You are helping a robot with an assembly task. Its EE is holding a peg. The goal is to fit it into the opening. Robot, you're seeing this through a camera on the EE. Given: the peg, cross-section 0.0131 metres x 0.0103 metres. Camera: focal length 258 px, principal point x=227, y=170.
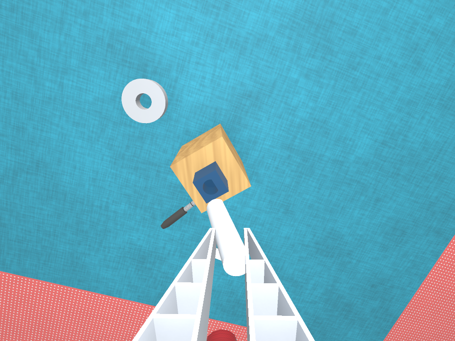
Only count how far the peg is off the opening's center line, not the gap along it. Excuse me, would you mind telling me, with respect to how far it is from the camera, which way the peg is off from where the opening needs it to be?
Too near the camera
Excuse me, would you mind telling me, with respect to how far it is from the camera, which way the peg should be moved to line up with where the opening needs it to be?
Farther from the camera
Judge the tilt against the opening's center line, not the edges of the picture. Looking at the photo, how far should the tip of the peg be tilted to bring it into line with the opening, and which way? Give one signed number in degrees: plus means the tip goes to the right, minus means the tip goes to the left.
8°
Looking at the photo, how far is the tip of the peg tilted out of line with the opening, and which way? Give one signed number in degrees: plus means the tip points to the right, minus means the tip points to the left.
-8°
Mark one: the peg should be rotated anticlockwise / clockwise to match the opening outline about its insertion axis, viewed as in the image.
anticlockwise
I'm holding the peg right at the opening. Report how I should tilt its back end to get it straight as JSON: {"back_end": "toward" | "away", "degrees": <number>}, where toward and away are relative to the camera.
{"back_end": "away", "degrees": 4}
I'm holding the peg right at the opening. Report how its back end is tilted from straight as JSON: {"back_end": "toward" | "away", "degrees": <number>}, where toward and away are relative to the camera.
{"back_end": "toward", "degrees": 4}
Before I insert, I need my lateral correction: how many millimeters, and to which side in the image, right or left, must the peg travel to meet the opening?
4.4 mm, left
